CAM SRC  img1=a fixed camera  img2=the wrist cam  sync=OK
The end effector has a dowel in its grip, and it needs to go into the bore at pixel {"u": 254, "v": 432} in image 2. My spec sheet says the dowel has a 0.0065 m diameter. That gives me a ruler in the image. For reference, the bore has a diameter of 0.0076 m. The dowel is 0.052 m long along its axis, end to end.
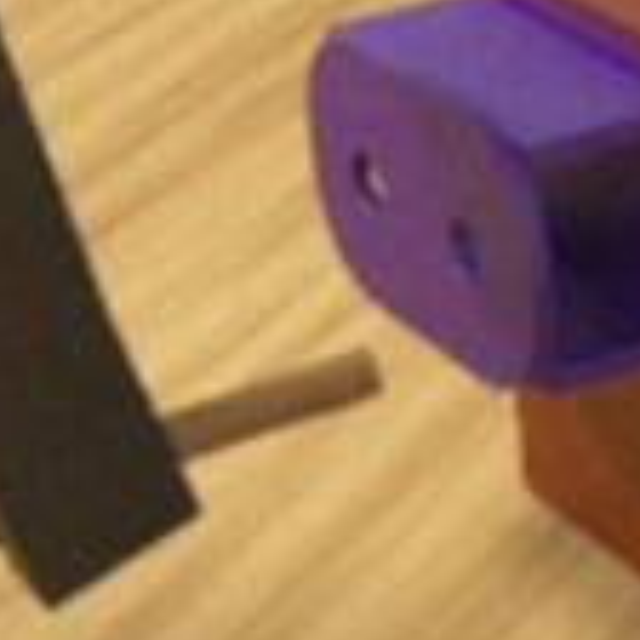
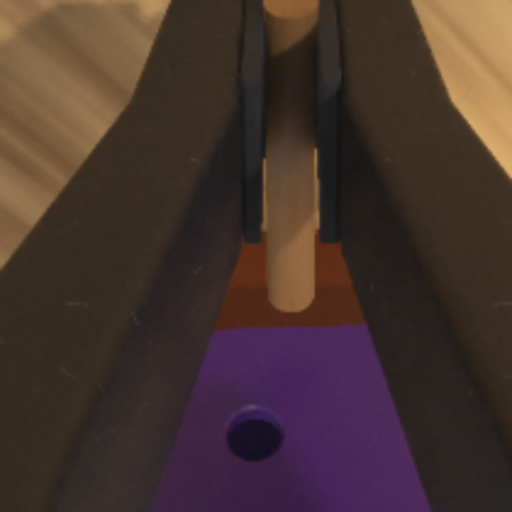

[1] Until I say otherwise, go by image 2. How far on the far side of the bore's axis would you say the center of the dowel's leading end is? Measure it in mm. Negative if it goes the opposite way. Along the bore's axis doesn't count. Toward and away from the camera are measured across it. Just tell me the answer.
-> 14.0
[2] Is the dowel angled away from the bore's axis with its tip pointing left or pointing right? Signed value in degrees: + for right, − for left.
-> 0
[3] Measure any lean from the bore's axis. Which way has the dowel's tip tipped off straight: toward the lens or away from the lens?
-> Toward the lens, by 2°.
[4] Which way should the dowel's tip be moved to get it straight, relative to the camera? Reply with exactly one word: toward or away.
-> away
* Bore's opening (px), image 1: [464, 250]
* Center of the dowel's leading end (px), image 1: [370, 371]
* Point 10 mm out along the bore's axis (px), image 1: [388, 273]
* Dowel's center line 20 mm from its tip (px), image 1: [215, 424]
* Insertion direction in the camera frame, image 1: [0.82, -0.18, 0.54]
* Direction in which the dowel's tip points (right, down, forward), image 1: [0.82, -0.21, 0.52]
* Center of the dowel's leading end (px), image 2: [290, 293]
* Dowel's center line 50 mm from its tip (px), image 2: [290, 12]
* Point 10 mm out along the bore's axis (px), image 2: [252, 388]
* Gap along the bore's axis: 11.4 mm
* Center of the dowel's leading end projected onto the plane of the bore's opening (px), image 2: [291, 343]
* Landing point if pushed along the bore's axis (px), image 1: [456, 345]
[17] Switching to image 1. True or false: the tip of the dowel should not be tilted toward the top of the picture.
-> True
